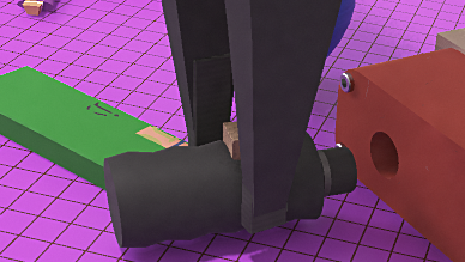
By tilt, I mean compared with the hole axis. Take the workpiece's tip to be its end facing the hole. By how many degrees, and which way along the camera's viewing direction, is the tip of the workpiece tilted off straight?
9° toward the camera

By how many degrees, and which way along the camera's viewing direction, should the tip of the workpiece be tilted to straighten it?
9° away from the camera

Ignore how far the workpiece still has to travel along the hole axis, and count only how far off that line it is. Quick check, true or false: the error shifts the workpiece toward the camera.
False

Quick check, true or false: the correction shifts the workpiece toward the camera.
True

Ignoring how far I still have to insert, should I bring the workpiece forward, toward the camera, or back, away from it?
I should bring it forward.

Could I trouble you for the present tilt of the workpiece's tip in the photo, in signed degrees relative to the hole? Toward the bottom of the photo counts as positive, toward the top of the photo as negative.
+7°

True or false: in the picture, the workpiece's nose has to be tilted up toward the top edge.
True

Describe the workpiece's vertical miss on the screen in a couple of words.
Too far down

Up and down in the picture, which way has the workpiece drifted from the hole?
Down

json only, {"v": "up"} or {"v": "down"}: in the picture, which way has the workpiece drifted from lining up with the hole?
{"v": "down"}
